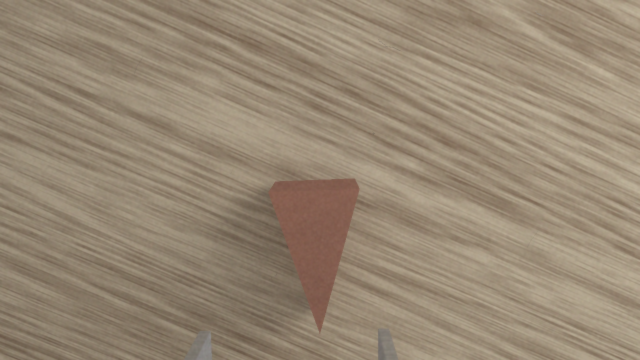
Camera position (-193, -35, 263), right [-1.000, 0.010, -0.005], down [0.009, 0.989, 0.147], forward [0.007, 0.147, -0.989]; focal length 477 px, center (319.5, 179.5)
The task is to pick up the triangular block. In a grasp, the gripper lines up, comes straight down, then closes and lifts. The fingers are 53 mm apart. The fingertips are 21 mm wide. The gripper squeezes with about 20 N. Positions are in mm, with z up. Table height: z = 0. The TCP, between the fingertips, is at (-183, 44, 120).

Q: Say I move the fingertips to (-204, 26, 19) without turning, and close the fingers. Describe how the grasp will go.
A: A finger hits the triangular block on the way in.
